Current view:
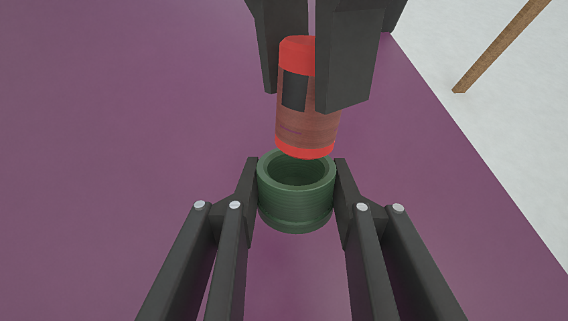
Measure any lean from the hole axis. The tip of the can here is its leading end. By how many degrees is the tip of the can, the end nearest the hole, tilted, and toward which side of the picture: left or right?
4° to the left
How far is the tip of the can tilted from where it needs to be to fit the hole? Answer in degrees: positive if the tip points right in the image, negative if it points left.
-4°
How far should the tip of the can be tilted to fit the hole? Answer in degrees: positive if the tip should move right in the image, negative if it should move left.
+4°
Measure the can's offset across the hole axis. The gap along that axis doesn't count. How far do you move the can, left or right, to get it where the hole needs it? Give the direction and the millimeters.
4 mm left
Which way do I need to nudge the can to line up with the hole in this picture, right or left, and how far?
Left, 4 mm
